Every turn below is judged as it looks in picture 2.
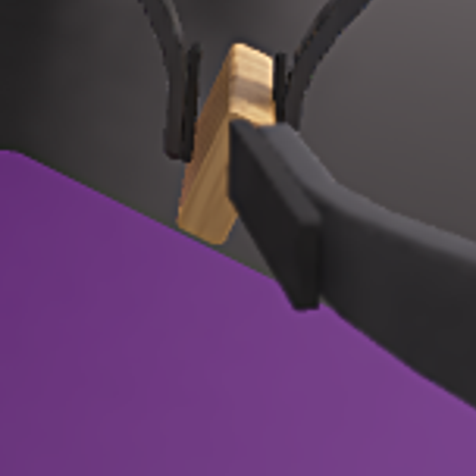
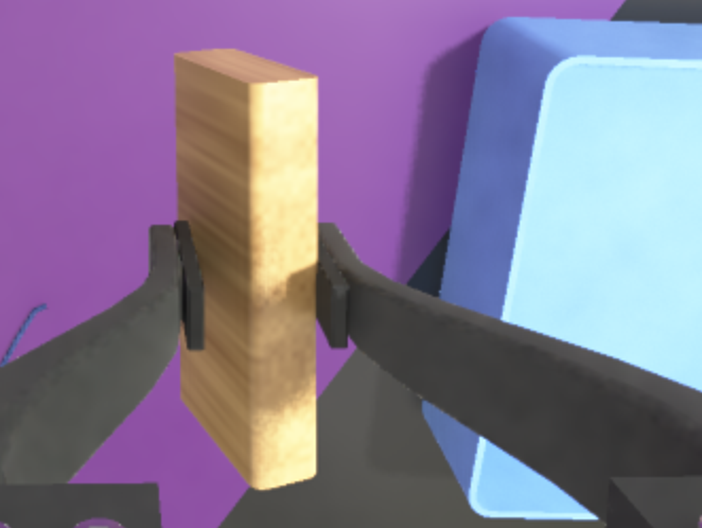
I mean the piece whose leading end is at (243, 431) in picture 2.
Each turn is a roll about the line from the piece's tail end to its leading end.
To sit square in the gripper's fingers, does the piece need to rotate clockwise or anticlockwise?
Clockwise
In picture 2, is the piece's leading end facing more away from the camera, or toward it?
Away
